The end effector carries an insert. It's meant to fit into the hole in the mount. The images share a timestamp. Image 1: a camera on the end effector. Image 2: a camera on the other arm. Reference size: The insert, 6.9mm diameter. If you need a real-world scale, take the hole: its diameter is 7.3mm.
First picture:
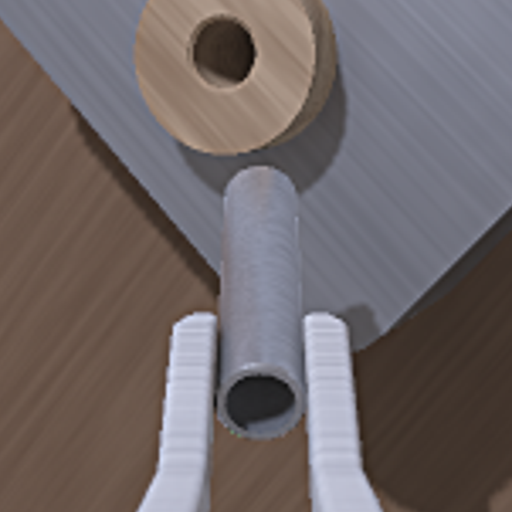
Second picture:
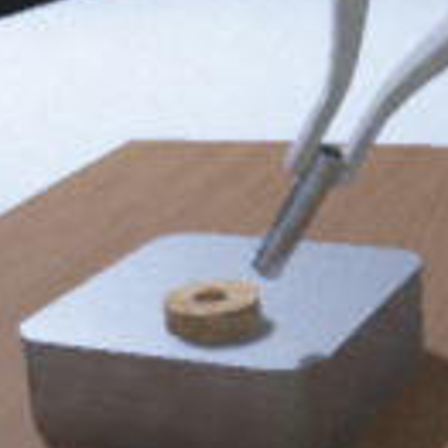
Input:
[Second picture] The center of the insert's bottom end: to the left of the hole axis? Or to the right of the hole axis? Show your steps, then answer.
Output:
Tip at (265, 269), hole at (210, 296)
Gap along the axis ≈ 8.9 mm
Pushed straight in, it lands at (268, 309)
Its miss has a component of 56.4 px to the right
Scale that way ≈ 4.7 px/mm
Offset = 56.4 / 4.7 = 12.0 mm
Final answer: right

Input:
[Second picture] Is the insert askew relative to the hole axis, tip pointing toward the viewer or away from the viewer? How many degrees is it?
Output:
away, 17°

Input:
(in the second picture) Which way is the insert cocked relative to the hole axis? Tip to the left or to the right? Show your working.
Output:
Tip at (265, 269)
30 mm back along its center line: (330, 154)
If it were straight, that would be at (254, 127)
The difference has a component of 71.7 px to the right
At about 5.06 px/mm, that's 71.7 / 5.06 = 14.2 mm
Its tail end leans asin(14.2 / 30) = 28° that way, so its tip points to the left
Final answer: left

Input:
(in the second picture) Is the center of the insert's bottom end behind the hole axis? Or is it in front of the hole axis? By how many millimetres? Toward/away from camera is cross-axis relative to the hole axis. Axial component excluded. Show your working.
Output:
The second picture: tip at (265, 269), hole at (210, 296)
The first picture: tip at (260, 198), hole at (221, 53)
Let g be the gap along the axis, d the offset away from the second picture's camera, and s the offset to the right in the second picture
s ≈ 12.0 mm
In the second picture it looks 4.5 mm out along the axis: 0.94 g + 0.34 d - 0.01 s = 4.5
In the first picture it looks 14.0 mm across the axis (down is positive): -0.95 d + 0.31 s = 14.0
Solving: g = 8.8 mm, d = -10.8 mm
Final answer: in front, 10.8 mm
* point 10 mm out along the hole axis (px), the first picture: (177, 55)
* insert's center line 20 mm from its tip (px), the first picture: (260, 320)
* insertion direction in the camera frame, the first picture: [0.41, 0.04, 0.91]
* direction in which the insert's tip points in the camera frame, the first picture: [0.00, -0.34, 0.94]
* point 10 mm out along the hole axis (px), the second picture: (206, 252)
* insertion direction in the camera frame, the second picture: [0.10, 0.93, 0.37]
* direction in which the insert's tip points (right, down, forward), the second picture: [-0.38, 0.72, 0.58]
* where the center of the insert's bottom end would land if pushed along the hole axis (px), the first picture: (296, 188)
